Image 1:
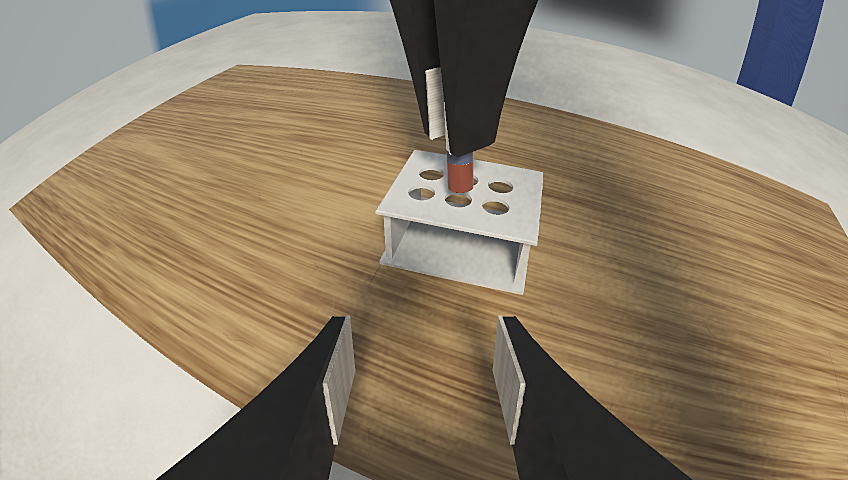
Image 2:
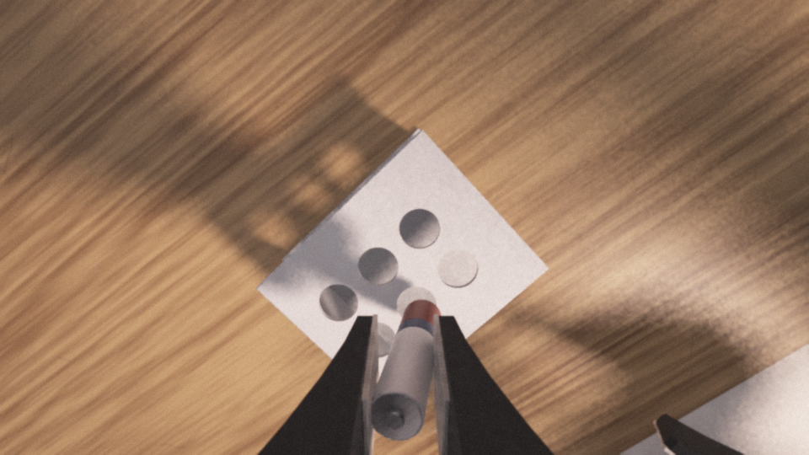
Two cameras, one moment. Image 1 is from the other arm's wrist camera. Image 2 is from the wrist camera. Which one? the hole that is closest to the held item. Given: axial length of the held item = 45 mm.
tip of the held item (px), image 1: (460, 187)
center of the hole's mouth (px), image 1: (458, 199)
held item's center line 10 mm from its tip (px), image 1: (460, 165)
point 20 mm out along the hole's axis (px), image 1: (461, 158)
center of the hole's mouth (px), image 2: (416, 305)
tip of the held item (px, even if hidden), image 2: (422, 316)
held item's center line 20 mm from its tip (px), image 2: (413, 352)
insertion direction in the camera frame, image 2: [0.00, -0.22, 0.97]
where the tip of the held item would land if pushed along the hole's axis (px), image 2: (421, 306)
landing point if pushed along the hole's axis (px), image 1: (459, 201)
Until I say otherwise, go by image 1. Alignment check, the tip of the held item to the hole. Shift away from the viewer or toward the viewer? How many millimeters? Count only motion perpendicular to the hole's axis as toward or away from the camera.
1 mm away
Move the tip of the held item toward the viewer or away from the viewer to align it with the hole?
away
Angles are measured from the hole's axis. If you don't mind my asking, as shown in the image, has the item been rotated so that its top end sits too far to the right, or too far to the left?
Its top end sits 5.7° too far to the left.
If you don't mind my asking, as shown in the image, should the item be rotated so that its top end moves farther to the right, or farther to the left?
Its top end should move 5.7° farther to the right.
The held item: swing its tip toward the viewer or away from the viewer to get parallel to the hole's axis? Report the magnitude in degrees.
6.5° away
